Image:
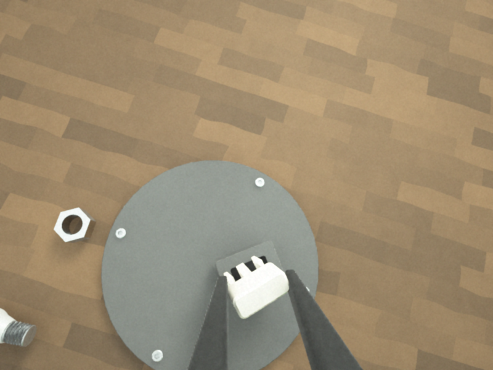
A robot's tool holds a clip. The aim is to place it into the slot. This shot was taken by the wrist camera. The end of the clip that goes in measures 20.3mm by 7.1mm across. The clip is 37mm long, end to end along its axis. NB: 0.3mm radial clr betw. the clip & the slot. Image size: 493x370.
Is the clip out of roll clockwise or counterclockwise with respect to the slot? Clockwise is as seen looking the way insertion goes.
Counterclockwise
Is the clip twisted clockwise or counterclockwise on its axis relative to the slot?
Counterclockwise
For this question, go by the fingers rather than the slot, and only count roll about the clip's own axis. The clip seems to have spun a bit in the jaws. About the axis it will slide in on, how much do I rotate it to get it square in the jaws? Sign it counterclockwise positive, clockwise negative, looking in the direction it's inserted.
-22°
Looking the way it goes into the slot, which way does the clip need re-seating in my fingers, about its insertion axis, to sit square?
Clockwise
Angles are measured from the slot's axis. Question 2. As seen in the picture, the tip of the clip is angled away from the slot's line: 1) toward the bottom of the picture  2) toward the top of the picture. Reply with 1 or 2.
2
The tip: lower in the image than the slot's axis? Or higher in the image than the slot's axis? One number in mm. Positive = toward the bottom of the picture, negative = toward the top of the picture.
0.7
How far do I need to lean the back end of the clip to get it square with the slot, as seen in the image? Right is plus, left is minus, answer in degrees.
-11°
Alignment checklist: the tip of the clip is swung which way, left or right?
left
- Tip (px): (242, 270)
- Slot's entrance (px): (250, 268)
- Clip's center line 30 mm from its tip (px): (258, 289)
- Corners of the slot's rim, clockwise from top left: (229, 269), (264, 254), (270, 268), (234, 282)
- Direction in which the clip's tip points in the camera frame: [-0.25, -0.01, 0.97]
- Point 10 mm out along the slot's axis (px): (251, 268)
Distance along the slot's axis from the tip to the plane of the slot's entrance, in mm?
Hard to tell when looking along the axis: roughly 1 to 20 mm. A side view would settle it.
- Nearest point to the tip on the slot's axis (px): (251, 268)
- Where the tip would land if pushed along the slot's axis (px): (241, 270)
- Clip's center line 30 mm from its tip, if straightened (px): (245, 271)
